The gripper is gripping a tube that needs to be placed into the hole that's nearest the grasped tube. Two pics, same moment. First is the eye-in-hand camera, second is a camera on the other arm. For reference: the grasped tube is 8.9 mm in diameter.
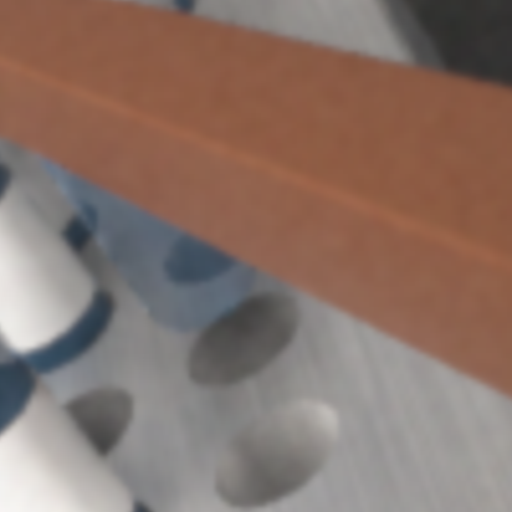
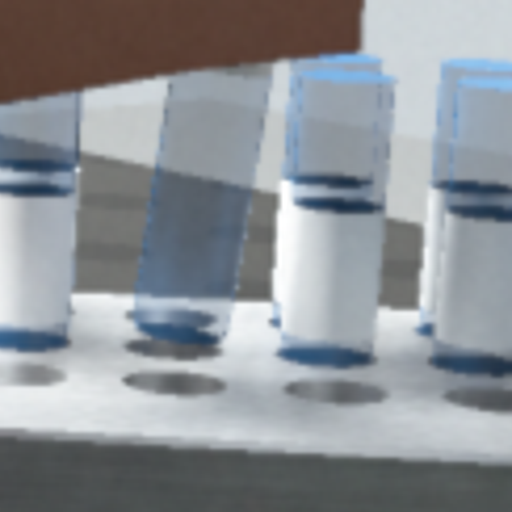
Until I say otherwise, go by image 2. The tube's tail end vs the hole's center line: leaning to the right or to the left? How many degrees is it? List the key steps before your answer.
Lower end at (178, 333)
20 mm back along its center line: (214, 115)
If it were straight, that would be at (192, 113)
The difference has a component of 21.8 px to the right
At about 11.3 px/mm, that's 21.8 / 11.3 = 1.9 mm
Its tail end leans asin(1.9 / 20) = 5° that way, so its lower end points to the left
Answer: right, 5°

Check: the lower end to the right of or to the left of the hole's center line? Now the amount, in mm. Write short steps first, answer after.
Lower end at (178, 333), hole at (175, 383)
Gap along the axis ≈ 4.6 mm
Pushed straight in, it lands at (175, 382)
Its miss has a component of 0.1 px to the left
Scale that way ≈ 11.01 px/mm
Offset = 0.1 / 11.01 = 0.0 mm
Answer: 0.0 mm

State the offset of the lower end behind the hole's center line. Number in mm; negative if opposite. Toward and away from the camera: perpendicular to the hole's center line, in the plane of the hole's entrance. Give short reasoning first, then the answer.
Image 2: lower end at (178, 333), hole at (175, 383)
Image 1: lower end at (210, 296), hole at (243, 339)
Let g be the gap along the axis, d the offset away from image 2's camera, and s the offset to the right in image 2
s ≈ 0.0 mm
In image 2 it looks 4.5 mm out along the axis: 0.97 g + 0.22 d = 4.5
In image 1 it looks -0.1 mm across the axis (right is positive): -0.98 d + 0.22 s = -0.1
Solving: g = 4.6 mm, d = 0.1 mm
Answer: 0.1
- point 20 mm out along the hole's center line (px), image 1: (100, 142)
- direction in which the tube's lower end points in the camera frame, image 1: [0.55, 0.79, 0.26]
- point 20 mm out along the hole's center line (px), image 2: (189, 164)
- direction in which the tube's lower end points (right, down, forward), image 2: [-0.14, 0.95, 0.28]
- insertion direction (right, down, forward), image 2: [-0.04, 0.96, 0.28]
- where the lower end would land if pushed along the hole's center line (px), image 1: (242, 339)
